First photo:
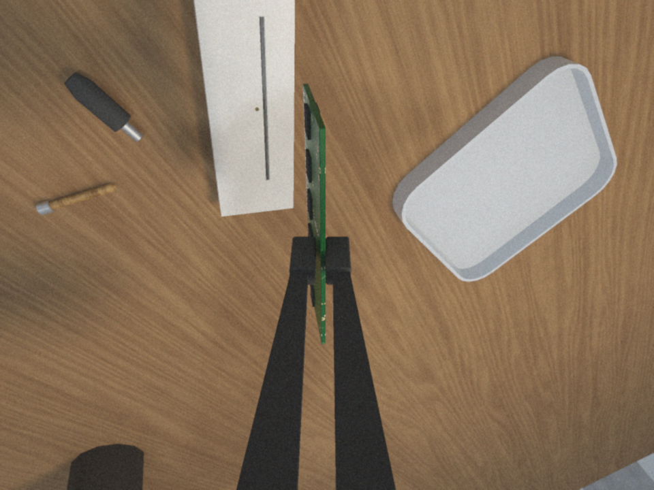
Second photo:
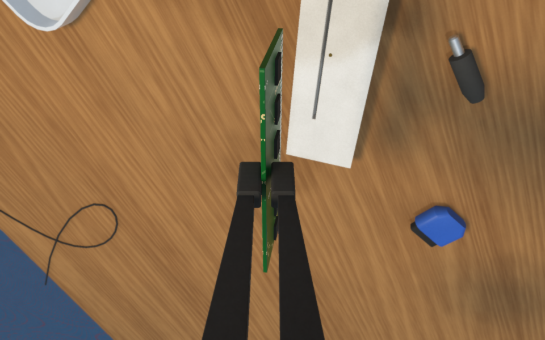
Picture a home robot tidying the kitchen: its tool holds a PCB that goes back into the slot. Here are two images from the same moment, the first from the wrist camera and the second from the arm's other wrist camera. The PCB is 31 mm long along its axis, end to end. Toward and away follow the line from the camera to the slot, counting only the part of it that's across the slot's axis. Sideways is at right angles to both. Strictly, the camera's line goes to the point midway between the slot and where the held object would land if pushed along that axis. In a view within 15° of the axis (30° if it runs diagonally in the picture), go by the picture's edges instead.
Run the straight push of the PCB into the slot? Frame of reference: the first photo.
Not yet. Swing the PCB's back end 6° right and 2° away from the camera, pivoting on its leading end. Turn it 3° clockwise, as seen from its back end. Then push it straight in.
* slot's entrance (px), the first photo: (265, 108)
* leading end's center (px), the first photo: (308, 201)
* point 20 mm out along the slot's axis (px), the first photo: (272, 124)
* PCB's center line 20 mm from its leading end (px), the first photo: (317, 236)
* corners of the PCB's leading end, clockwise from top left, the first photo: (302, 90), (308, 89), (313, 280), (309, 281)
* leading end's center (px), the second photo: (279, 138)
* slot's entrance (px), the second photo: (323, 53)
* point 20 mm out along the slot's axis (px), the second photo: (315, 68)
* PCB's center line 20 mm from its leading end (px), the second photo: (269, 169)
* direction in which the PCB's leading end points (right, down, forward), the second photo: [0.17, -0.61, 0.78]
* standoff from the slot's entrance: 88.1 mm
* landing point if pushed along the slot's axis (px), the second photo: (322, 53)
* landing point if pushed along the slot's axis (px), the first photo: (265, 108)
